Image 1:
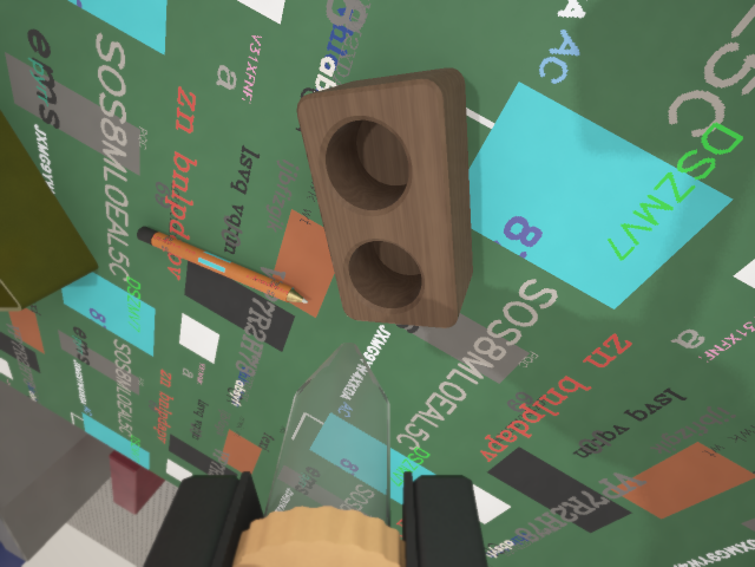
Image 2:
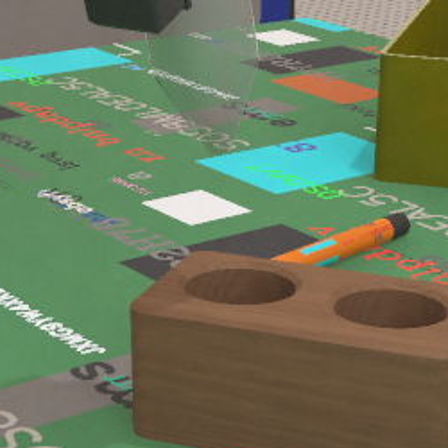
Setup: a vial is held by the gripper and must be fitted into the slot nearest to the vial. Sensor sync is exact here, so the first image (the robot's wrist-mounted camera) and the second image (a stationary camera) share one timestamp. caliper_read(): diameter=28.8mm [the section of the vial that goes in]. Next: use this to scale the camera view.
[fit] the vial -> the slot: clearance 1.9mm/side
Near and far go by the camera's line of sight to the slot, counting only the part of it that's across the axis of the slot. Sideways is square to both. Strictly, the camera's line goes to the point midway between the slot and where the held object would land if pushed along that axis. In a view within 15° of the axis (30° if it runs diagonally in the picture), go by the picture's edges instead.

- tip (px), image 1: (348, 350)
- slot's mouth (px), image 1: (382, 278)
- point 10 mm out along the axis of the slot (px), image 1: (374, 290)
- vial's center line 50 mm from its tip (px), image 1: (332, 485)
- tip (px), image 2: (220, 147)
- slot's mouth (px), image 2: (240, 282)
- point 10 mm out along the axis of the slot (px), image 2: (241, 249)
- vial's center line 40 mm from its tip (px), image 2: (197, 15)
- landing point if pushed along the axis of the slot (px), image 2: (219, 279)
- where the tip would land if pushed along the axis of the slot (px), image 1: (385, 291)

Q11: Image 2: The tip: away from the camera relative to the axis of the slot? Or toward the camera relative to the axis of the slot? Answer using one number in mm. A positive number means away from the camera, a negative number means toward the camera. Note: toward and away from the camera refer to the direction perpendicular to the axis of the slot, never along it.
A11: +2

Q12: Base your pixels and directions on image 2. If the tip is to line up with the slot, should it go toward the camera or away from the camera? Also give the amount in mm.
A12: toward, 2 mm

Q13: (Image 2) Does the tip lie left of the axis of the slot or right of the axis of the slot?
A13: left

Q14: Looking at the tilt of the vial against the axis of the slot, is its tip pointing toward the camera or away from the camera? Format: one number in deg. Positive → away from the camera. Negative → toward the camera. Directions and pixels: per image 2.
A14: +17

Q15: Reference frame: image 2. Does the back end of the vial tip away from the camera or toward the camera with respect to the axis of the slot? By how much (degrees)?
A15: toward, 17 degrees

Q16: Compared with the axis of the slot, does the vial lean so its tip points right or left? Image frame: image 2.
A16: right
